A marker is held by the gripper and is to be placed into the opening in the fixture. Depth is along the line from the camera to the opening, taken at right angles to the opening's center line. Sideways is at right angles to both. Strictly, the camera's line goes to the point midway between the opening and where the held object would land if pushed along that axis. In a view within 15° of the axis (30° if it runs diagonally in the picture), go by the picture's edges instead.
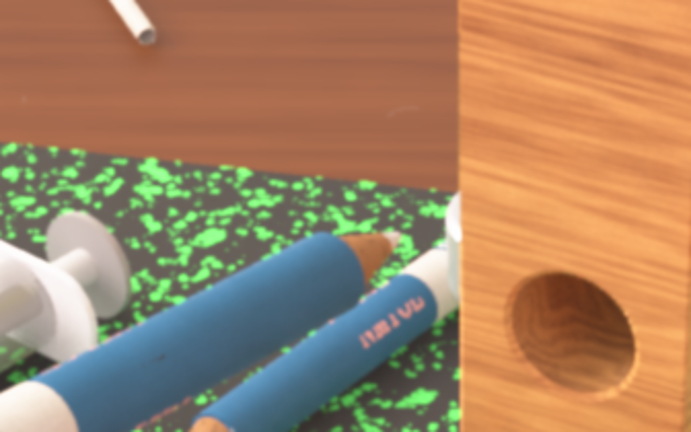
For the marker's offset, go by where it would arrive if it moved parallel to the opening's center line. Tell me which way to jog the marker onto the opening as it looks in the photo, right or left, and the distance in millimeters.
Right, 26.7 millimeters
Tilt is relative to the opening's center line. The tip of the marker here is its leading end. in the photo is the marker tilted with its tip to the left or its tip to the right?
right
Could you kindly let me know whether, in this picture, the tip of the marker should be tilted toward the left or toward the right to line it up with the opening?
The tip should be tilted toward the left.
